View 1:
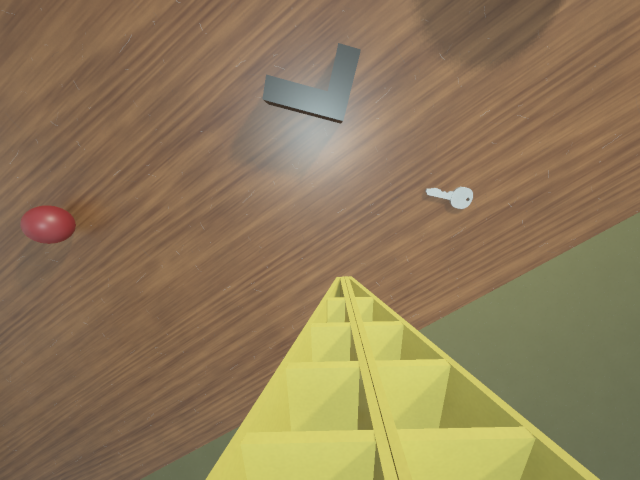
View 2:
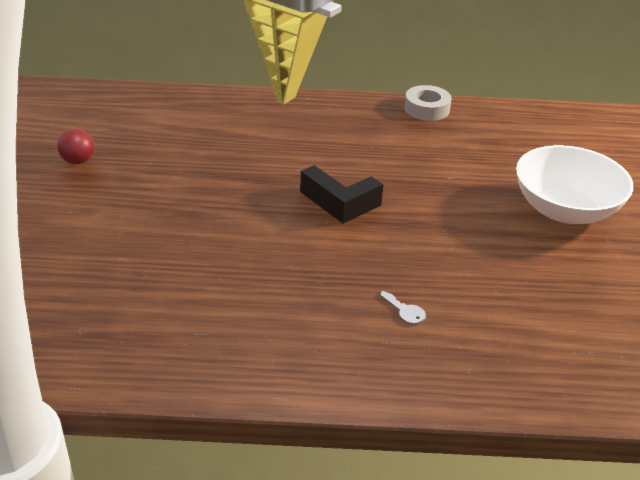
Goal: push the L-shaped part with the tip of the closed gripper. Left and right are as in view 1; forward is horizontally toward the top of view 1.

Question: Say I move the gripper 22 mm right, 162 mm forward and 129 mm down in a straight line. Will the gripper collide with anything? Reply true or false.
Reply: false
